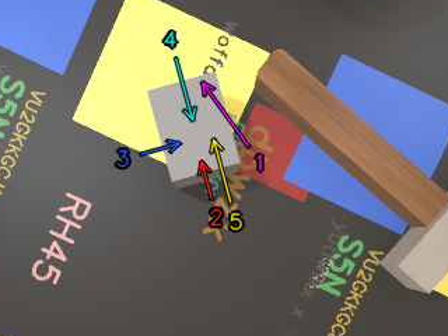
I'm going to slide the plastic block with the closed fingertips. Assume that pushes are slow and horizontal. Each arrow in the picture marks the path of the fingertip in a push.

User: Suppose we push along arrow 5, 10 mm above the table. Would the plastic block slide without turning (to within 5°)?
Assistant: No
